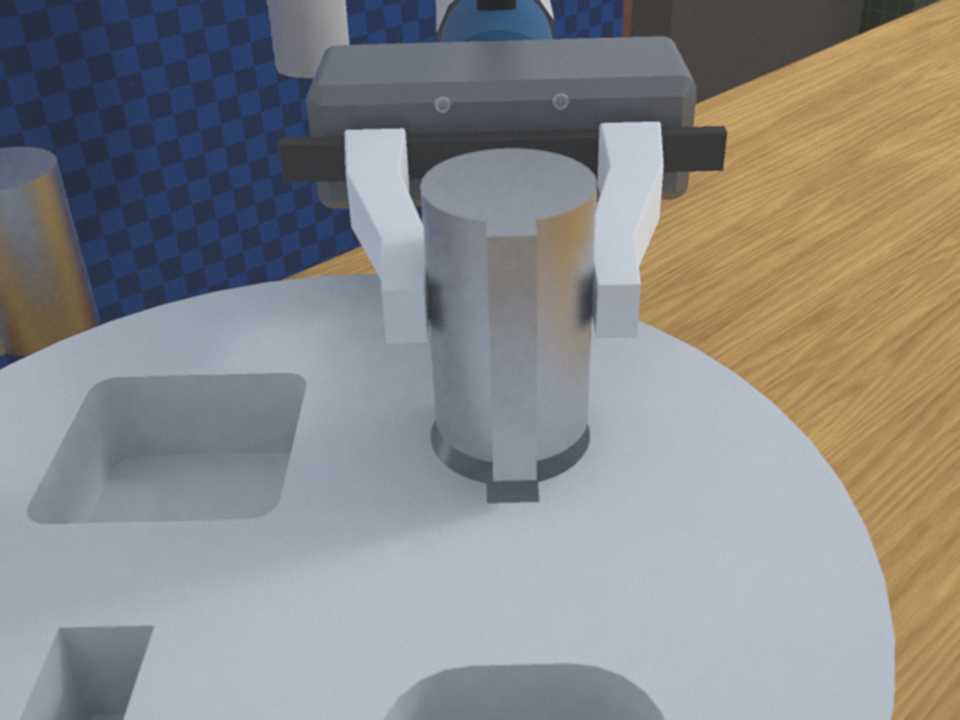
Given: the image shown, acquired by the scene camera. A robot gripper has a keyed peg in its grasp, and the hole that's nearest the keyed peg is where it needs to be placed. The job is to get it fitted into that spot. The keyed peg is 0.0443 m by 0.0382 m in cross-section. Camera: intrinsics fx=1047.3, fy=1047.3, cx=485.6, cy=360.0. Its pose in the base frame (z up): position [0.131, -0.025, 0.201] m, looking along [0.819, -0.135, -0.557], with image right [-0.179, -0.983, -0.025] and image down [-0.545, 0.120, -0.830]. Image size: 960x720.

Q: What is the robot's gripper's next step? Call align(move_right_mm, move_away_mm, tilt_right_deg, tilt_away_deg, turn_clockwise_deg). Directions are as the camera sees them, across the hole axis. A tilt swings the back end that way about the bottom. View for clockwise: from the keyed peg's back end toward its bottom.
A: align(-0.5, 0.6, 0, 0, 0)

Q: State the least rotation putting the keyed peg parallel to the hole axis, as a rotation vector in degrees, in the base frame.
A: [0, 0, 0]

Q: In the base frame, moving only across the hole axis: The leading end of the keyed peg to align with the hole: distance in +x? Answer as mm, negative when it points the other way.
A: +0.7

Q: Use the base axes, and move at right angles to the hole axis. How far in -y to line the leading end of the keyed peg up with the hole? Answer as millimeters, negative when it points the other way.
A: -0.4

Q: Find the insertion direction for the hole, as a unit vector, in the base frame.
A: [0.00, 0.00, -1.00]

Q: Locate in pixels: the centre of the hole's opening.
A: (510, 433)

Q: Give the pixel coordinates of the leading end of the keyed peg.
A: (511, 414)

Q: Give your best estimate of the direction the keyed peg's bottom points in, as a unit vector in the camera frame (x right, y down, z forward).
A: [0.03, 0.83, 0.56]

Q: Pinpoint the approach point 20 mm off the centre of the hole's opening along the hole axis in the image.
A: (509, 368)

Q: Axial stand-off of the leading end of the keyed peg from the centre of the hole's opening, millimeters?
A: 6.3 mm

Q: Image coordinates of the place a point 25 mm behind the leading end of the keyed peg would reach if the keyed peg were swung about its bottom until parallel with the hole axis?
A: (510, 330)

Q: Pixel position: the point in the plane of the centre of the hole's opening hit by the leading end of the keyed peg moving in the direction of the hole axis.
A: (512, 434)
